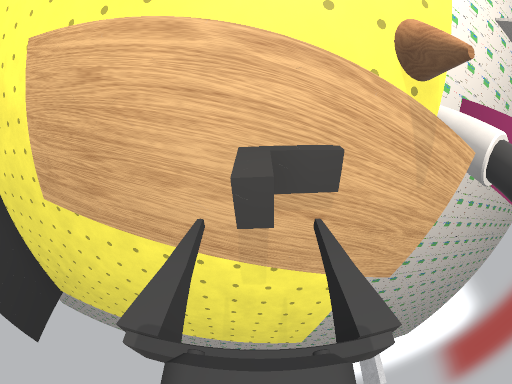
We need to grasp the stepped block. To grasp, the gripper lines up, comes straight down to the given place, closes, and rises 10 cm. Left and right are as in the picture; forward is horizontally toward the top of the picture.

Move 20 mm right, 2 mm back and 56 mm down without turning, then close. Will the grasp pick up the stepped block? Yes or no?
No

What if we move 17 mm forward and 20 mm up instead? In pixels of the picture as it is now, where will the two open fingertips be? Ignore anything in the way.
[190, 223] and [328, 223]

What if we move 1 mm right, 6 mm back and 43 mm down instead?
[218, 193] and [302, 193]
